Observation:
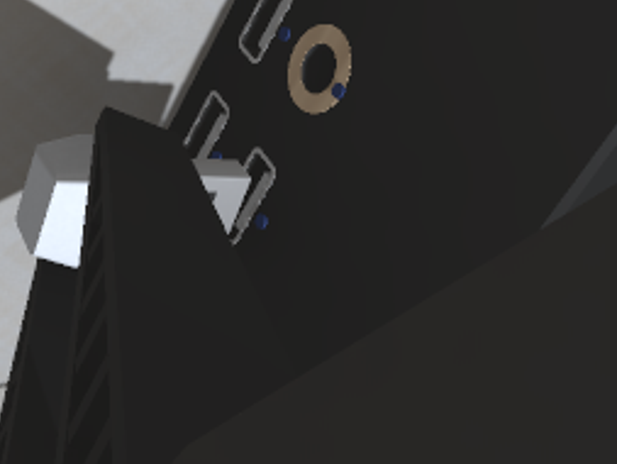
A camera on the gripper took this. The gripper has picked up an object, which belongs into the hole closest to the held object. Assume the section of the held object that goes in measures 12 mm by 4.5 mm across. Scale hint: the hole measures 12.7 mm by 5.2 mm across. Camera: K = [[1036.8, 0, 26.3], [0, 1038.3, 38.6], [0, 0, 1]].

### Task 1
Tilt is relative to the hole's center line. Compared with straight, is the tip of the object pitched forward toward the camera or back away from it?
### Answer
The tip is pitched forward toward the camera.
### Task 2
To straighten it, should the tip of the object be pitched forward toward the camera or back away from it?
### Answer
The tip should be pitched back away from the camera.
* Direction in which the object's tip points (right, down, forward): [0.93, 0.08, 0.37]
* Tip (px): (231, 203)
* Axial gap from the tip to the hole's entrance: 3 mm
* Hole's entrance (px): (244, 196)
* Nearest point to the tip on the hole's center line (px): (229, 194)
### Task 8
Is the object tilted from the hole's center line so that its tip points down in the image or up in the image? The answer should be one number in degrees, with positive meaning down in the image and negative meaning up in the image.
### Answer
-6
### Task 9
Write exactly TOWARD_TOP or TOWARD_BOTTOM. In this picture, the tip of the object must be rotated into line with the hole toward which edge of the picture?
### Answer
TOWARD_BOTTOM
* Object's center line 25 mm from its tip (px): (69, 200)
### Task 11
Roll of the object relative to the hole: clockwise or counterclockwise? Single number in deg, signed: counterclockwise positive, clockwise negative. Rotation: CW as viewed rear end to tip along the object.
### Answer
2
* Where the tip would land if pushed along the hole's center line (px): (246, 205)
